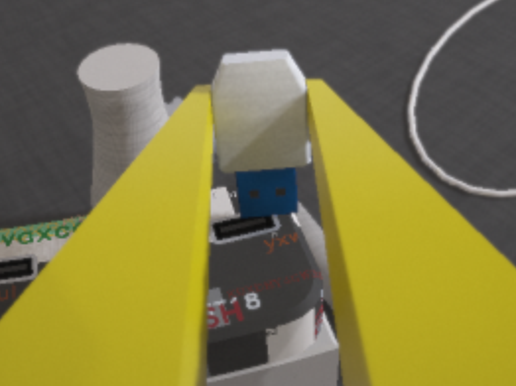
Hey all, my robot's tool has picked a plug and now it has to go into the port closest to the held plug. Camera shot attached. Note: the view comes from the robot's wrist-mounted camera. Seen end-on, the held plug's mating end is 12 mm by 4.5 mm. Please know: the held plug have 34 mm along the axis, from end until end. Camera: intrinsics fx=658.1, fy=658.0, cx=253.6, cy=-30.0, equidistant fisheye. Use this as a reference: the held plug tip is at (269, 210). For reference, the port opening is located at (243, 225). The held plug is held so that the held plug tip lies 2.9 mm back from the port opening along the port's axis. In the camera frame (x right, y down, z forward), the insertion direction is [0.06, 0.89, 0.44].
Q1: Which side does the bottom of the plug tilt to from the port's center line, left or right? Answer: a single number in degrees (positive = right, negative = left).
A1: 1

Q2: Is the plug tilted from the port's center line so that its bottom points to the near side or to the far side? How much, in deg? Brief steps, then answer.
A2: Bottom at (269, 210)
30 mm back along its center line: (257, 77)
If it were straight, that would be at (261, 97)
The difference has a component of 24.8 px to the far side
At about 3.2 px/mm, that's 24.8 / 3.2 = 7.8 mm
Its top leans asin(7.8 / 30) = 15° that way, so its bottom points to the near side
Answer: near side, 15°

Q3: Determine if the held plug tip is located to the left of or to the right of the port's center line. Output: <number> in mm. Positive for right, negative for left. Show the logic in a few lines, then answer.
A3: Bottom at (269, 210), port at (243, 225)
Gap along the axis ≈ 2.9 mm
Pushed straight in, it lands at (270, 219)
Its miss has a component of 26.9 px right
Scale that way ≈ 4.78 px/mm
Offset = 26.9 / 4.78 = 5.6 mm
Answer: 5.6

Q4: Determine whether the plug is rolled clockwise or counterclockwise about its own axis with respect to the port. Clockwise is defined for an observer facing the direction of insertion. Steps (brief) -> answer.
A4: Across its bottom, its midline runs from (240, 212) to (298, 208)
Matched to the port, that would run from (241, 216) to (297, 204)
So it's rolled about 14° clockwise
Answer: clockwise
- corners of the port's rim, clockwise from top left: (211, 223), (269, 210), (276, 227), (216, 241)
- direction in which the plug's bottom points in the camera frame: [0.09, 0.98, 0.20]
